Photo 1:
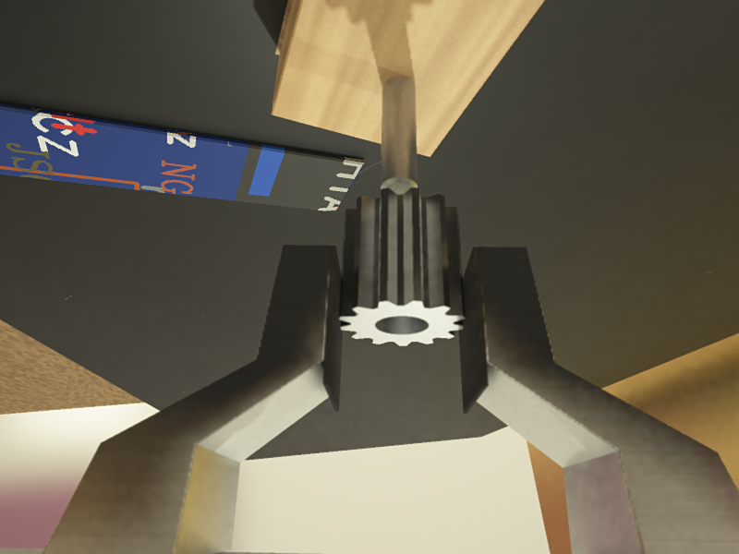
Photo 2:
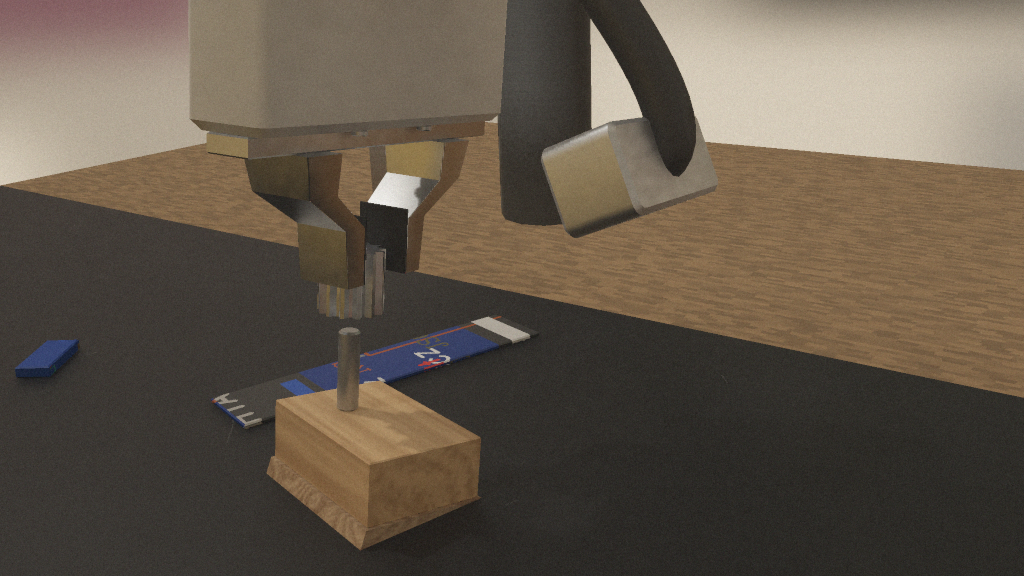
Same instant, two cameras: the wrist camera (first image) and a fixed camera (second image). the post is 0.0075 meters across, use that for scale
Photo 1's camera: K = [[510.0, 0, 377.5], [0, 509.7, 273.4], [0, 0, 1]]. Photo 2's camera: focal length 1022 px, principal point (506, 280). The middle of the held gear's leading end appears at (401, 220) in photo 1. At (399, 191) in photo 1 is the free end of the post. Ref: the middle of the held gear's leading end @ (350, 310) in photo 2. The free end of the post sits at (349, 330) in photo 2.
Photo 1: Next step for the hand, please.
It's lined up and straight, so guide it straight on.
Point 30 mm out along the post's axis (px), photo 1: (399, 334)
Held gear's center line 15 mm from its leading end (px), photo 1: (401, 292)
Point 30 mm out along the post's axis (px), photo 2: (352, 243)
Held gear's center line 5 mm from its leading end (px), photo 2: (351, 296)
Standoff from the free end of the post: 0.7 cm
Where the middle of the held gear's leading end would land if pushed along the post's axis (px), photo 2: (350, 330)
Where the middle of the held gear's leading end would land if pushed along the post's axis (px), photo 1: (401, 190)
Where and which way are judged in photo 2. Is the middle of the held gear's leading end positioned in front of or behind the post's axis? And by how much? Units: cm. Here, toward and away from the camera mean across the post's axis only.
0.1 cm in front
